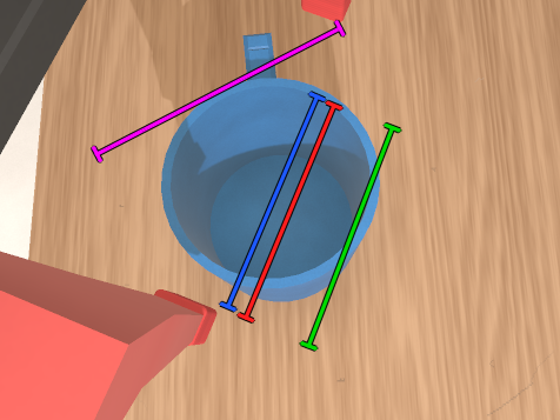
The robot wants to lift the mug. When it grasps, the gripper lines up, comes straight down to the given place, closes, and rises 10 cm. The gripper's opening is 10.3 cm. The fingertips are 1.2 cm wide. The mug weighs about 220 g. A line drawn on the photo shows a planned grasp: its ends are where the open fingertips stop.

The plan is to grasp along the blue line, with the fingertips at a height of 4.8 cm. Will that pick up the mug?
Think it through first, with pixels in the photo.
Open fingertips: (227, 306) and (317, 96)
Way in: clear.
The fingers overlap it by 4.0 cm from their tips.
Width at the pads: 7.9 cm
Once gripped, the pads press on it head-on.
Weight: about 220 g
Center of mass: (276, 195), 0.8 cm horizontally from the middle of where it's gripped
The pads can hold that.
Answer: Yes.
